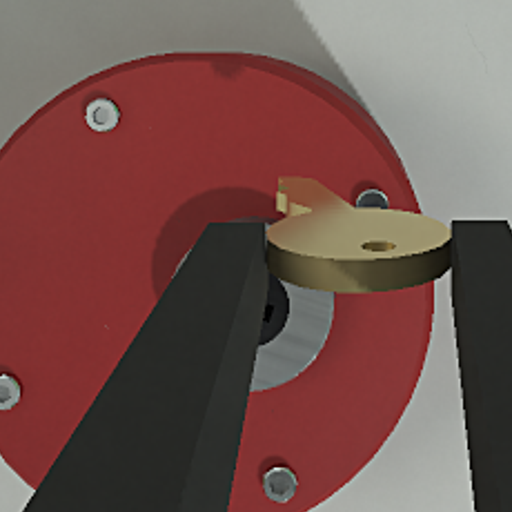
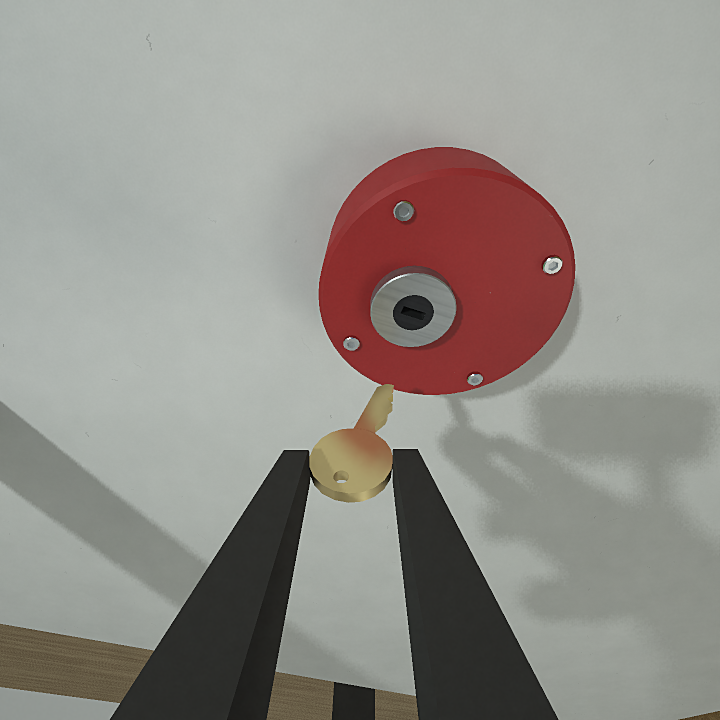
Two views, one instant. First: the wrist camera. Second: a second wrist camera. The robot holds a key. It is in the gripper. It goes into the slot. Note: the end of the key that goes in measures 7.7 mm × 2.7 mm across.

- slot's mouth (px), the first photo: [249, 307]
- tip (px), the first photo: [285, 185]
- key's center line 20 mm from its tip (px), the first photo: [321, 215]
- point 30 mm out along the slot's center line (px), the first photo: [221, 371]
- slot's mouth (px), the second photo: [413, 313]
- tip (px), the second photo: [390, 387]
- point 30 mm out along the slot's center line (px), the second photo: [422, 369]
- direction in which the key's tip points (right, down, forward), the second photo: [0.35, -0.50, 0.79]
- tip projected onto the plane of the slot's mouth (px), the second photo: [389, 365]
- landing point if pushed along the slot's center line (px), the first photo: [291, 174]

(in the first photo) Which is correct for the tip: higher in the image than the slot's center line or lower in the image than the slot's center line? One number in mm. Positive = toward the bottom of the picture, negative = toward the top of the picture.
-22.7

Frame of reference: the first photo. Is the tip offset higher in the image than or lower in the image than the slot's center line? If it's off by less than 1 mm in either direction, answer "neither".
higher

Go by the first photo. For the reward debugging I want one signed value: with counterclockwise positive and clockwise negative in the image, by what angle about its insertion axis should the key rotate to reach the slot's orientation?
-19°

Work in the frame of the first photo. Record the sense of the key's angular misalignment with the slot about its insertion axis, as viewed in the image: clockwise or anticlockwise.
anticlockwise

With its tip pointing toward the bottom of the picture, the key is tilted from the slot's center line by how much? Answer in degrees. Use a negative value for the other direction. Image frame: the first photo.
-4

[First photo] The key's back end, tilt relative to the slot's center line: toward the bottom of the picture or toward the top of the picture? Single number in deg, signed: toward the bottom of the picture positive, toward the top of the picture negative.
+4

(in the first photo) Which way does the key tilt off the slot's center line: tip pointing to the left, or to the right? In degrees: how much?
20 deg left

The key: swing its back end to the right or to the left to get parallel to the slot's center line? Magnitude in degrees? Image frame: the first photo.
20 deg left

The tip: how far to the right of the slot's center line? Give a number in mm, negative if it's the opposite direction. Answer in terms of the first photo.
+7.1

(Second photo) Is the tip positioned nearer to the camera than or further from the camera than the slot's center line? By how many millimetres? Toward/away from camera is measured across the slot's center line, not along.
21.5 mm further

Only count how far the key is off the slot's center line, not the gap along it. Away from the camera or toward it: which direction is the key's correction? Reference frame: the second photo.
Toward the camera.
